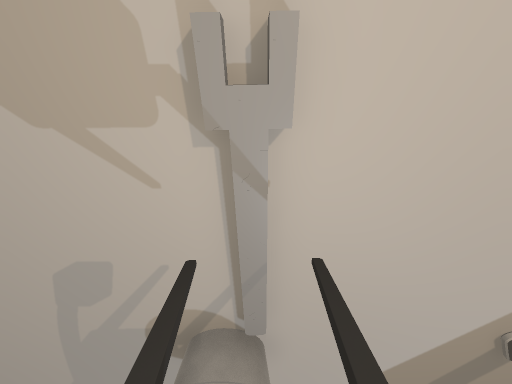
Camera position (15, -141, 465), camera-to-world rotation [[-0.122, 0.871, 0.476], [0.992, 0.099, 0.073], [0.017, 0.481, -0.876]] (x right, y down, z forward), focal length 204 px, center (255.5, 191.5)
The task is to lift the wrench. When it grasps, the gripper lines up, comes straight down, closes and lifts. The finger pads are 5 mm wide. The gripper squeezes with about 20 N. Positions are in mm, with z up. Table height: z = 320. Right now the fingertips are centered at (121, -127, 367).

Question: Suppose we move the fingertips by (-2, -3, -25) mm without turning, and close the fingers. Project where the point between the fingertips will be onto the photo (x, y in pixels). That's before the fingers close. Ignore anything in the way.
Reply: (250, 233)

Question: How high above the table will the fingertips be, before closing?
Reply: 21 mm

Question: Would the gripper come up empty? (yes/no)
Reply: yes
